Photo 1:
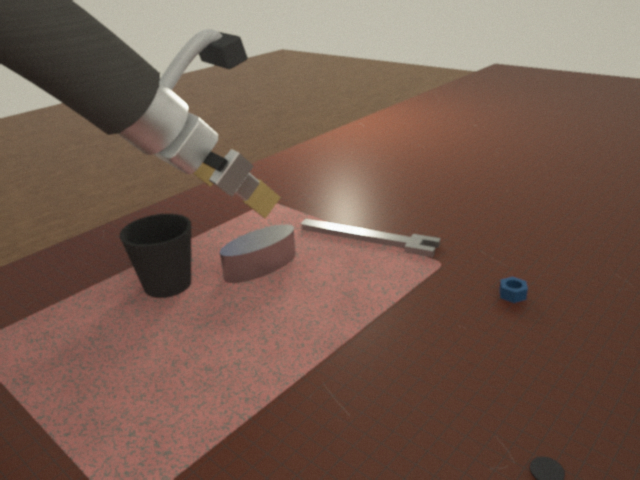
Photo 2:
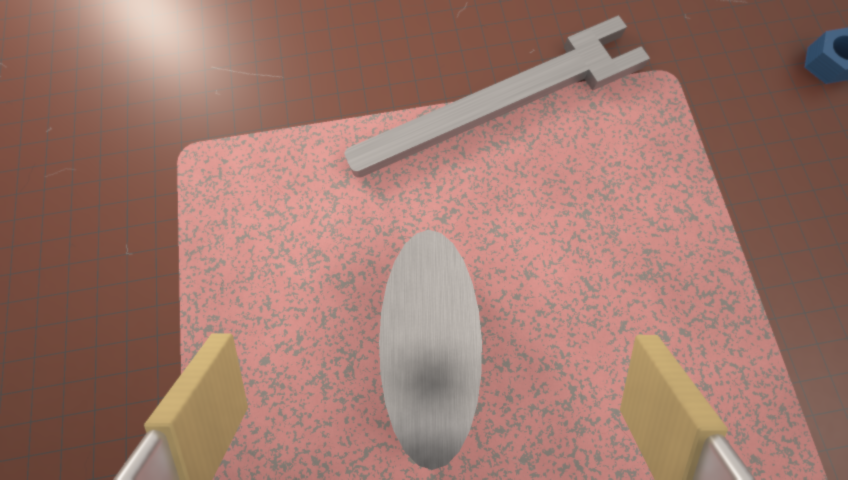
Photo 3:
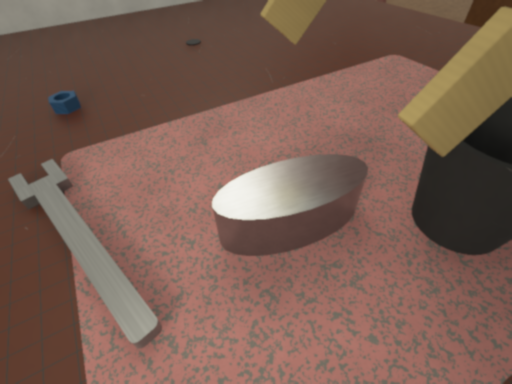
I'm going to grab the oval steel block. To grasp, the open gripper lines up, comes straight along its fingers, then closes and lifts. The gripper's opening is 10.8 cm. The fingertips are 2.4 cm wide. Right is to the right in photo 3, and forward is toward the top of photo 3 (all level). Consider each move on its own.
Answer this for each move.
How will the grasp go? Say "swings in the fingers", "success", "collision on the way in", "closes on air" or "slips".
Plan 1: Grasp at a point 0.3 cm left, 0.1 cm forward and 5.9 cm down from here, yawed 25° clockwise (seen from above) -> slips
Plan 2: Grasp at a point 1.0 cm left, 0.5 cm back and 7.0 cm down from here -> success
